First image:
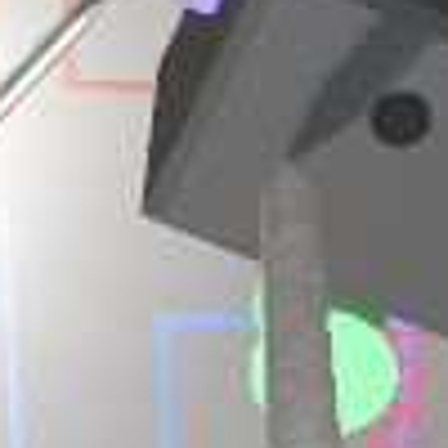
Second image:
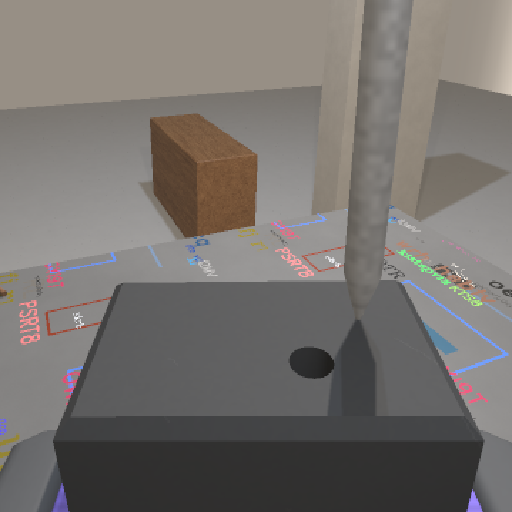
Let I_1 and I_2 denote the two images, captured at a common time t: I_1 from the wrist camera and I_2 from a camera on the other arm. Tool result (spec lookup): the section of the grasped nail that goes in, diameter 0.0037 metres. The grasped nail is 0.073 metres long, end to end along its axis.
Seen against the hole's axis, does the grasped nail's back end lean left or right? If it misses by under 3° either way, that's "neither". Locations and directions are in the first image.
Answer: neither
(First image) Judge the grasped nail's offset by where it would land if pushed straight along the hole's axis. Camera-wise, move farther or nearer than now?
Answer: Nearer
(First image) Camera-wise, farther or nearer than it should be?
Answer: Farther
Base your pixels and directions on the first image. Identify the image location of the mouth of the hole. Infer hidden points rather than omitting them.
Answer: (401, 119)
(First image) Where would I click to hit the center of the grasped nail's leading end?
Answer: (286, 163)
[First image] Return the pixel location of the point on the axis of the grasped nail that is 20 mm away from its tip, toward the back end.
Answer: (296, 321)
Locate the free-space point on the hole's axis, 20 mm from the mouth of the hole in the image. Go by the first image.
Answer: (435, 269)
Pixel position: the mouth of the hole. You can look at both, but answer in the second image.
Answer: (311, 362)
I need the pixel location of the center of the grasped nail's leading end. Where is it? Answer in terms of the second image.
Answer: (358, 318)
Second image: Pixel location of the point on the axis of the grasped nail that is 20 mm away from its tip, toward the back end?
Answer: (375, 134)
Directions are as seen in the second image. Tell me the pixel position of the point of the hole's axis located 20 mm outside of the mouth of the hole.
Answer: (321, 160)
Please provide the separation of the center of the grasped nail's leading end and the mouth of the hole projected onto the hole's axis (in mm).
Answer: 0.2 mm
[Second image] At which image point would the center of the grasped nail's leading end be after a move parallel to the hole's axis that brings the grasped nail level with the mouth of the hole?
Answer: (358, 319)
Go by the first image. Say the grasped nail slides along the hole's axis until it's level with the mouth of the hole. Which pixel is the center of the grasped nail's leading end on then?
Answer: (286, 162)
